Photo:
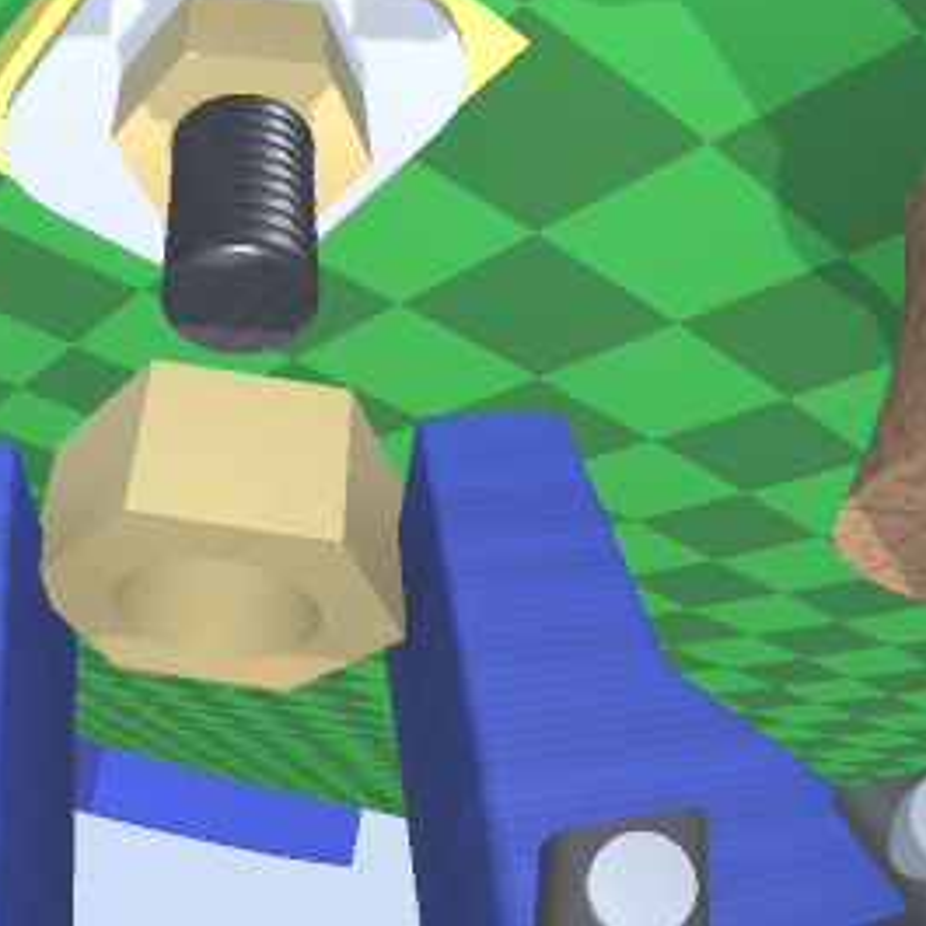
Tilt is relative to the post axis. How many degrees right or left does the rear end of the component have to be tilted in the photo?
5° right.

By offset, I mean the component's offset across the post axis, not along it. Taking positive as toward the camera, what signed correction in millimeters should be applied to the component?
-2.3 mm

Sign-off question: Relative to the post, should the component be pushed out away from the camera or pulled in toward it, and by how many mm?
Out away from the camera, 2.3 mm

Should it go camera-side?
No.
